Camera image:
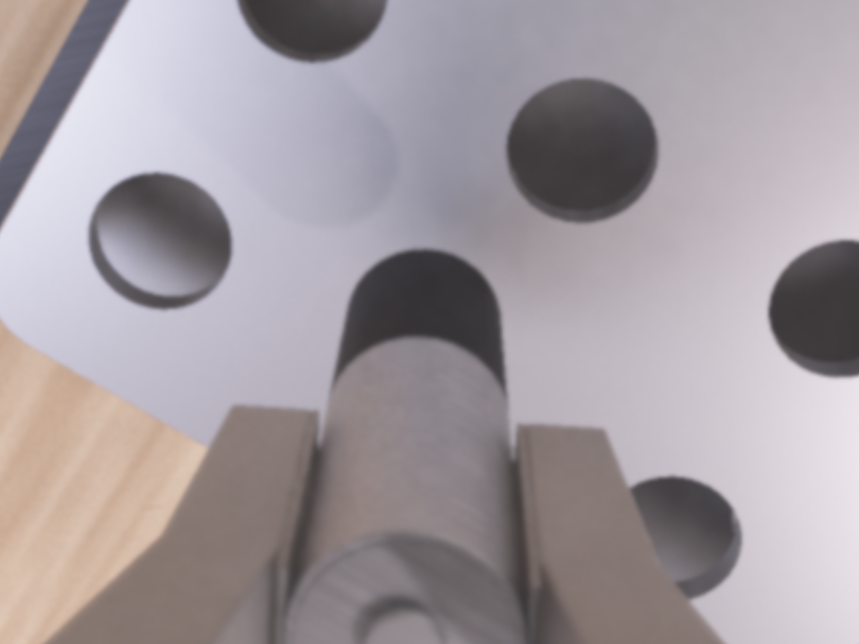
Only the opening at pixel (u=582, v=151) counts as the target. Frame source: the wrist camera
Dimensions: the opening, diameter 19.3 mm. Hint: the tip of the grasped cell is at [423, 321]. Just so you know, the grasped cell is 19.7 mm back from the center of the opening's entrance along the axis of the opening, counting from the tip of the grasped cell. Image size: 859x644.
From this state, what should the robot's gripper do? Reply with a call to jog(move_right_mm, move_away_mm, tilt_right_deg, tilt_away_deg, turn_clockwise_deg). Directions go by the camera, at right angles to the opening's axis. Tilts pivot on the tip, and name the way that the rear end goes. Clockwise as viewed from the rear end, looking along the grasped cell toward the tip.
jog(19.1, -15.0, -2, 2, 0)
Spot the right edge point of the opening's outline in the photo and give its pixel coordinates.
[658, 152]
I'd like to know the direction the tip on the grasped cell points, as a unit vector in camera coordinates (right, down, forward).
[0.03, -0.22, 0.97]
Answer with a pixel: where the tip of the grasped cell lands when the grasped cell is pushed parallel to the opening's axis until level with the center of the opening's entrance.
[432, 260]
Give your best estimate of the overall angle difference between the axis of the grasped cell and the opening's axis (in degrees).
3
